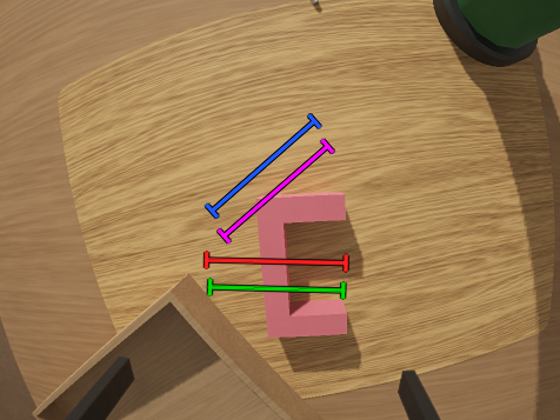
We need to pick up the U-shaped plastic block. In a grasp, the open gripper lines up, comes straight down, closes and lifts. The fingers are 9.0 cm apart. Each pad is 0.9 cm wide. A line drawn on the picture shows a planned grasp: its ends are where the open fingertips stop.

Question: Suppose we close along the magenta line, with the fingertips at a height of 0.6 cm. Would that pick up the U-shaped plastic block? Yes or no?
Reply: No
